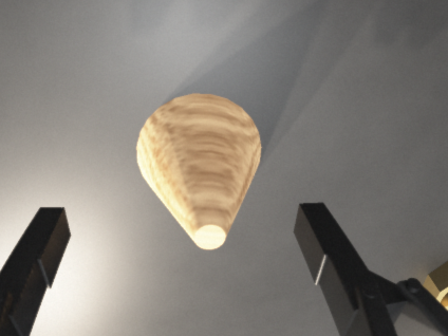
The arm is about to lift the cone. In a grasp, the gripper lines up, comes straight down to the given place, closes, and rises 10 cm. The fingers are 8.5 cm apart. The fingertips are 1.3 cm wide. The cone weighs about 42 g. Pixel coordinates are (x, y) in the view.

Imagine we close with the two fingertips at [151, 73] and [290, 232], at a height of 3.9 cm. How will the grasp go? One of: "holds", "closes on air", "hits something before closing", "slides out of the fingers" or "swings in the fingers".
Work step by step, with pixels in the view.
Way in: clear.
The fingers overlap it by 1.0 cm from their tips.
They meet a corner or a slope.
That's too steep for friction to hold.
Answer: slides out of the fingers
